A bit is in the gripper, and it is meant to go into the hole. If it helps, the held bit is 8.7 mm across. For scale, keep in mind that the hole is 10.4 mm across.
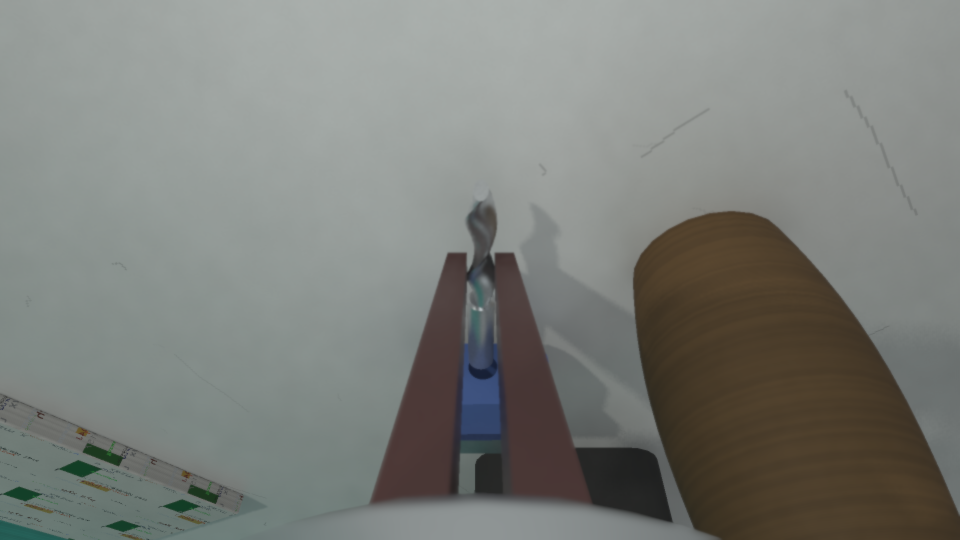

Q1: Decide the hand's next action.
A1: Move the bit 0.7 mm to the right and 1.2 mm nearer to the camera. Then slide it straight in.
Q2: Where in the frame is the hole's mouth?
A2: (482,367)
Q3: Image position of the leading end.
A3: (480,359)
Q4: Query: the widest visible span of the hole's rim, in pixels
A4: 29 px
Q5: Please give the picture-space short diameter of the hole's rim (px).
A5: 24 px
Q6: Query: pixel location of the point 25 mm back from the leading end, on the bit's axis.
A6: (480,316)
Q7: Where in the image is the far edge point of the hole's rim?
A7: (482,355)
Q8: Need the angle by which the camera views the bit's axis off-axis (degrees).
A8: 33°
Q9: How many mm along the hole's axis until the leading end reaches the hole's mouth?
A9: 2.7 mm
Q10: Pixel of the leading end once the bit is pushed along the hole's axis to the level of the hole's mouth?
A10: (480,364)
